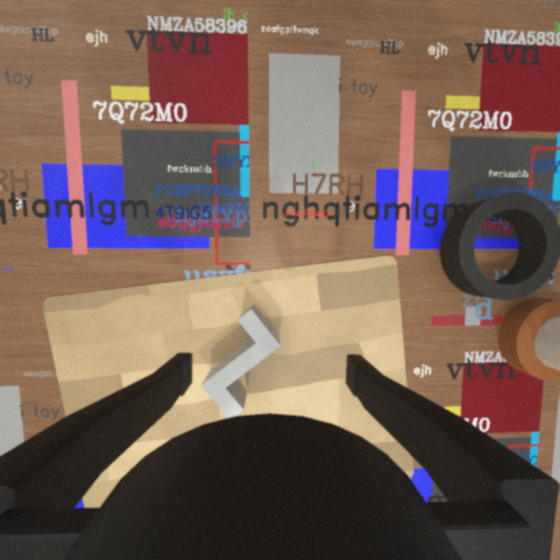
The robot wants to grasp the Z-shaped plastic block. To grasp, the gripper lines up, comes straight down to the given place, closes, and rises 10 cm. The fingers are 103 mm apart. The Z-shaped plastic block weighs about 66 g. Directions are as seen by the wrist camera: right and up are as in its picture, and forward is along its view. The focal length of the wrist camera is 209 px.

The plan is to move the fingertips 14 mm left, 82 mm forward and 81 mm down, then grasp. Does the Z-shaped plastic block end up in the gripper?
No
